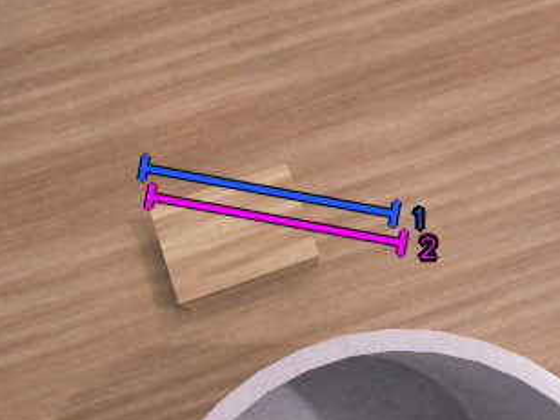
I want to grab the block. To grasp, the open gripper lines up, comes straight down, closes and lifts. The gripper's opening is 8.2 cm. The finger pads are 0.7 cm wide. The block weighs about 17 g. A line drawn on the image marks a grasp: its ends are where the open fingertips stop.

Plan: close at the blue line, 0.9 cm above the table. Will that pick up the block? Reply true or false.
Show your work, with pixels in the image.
Open fingertips: (143, 167) and (394, 213)
Way in: clear.
The fingers overlap it by 1.3 cm from their tips.
They meet a corner or a slope.
That's too steep for friction to hold.
Answer: false
